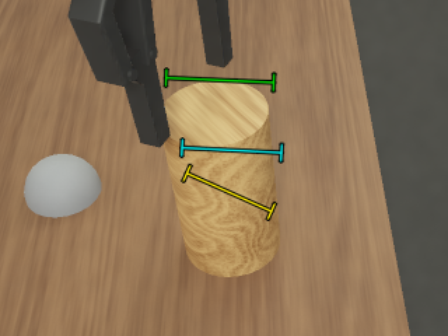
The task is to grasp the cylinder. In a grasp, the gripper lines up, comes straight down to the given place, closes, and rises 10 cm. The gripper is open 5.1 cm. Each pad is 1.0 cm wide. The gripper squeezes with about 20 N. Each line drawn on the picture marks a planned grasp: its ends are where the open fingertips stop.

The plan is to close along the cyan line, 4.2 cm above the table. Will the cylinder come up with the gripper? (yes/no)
no
